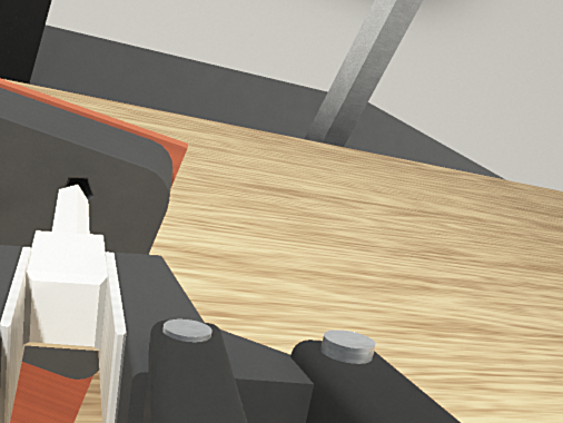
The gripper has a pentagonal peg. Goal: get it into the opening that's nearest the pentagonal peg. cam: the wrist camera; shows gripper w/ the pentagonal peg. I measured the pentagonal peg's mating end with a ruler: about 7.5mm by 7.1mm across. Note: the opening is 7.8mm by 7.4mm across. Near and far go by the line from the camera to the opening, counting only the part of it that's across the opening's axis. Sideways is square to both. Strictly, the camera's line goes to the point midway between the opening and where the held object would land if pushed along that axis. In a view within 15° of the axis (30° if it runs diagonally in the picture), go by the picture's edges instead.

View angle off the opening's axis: 21.3°
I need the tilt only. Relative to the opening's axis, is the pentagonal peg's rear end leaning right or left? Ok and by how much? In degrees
Right, 4.0°
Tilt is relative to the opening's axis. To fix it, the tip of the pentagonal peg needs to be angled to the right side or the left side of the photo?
It needs to be angled to the right side.
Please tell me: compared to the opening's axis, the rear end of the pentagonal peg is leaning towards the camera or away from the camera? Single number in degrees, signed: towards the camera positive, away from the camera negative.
11.6
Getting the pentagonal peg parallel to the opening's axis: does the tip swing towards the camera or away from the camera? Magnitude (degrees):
Towards, 11.6°
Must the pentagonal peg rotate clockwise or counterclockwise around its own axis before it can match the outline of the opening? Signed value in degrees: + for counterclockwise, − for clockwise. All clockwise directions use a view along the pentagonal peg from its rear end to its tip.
-14.4
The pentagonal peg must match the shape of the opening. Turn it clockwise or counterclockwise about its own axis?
Clockwise
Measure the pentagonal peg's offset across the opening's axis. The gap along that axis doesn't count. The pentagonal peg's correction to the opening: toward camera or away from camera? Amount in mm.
Away from camera, 0.9 mm.
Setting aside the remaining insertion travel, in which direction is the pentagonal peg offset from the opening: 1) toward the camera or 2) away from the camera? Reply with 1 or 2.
1
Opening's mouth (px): (77, 191)
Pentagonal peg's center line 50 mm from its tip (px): (67, 256)
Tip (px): (71, 199)
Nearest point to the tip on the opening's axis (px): (71, 203)
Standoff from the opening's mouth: 9.0 mm
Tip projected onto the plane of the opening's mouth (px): (77, 187)
